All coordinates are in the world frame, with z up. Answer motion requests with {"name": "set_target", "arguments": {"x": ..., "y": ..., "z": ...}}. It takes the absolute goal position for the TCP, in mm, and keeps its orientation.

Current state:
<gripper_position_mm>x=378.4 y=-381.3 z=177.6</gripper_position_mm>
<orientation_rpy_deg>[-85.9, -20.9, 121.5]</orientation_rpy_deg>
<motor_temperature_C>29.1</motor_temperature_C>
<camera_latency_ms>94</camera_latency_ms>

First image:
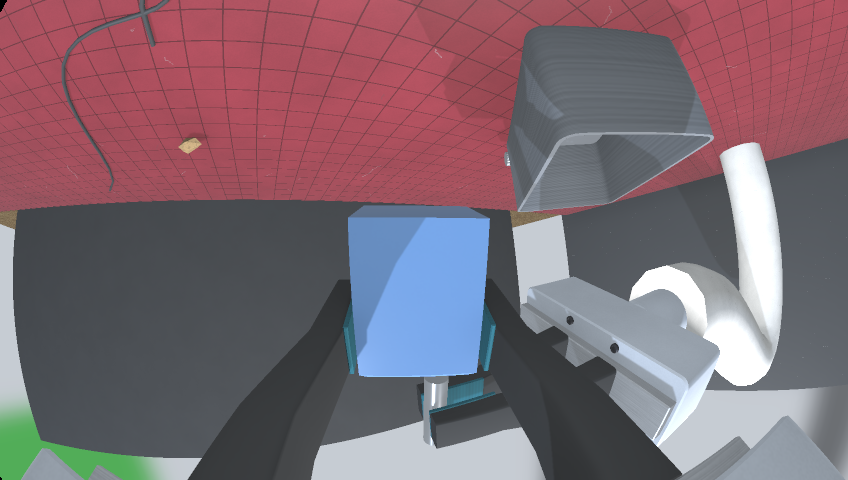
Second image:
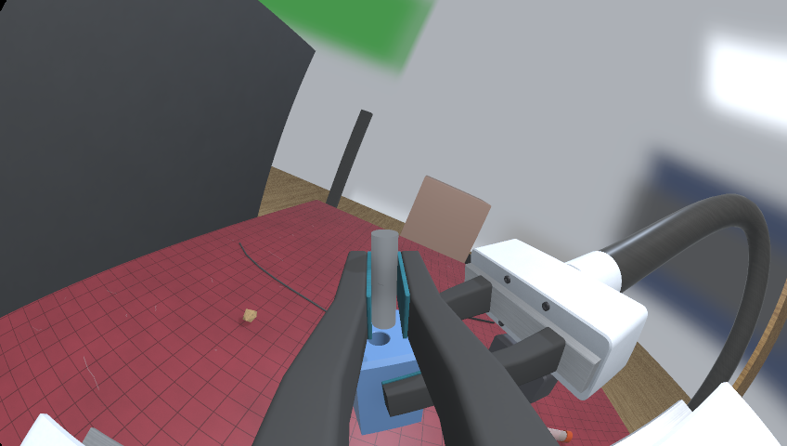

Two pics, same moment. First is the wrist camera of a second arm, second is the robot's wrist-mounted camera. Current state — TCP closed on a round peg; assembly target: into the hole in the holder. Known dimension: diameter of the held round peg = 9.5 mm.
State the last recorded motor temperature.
29.1 C
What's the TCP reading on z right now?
177.6
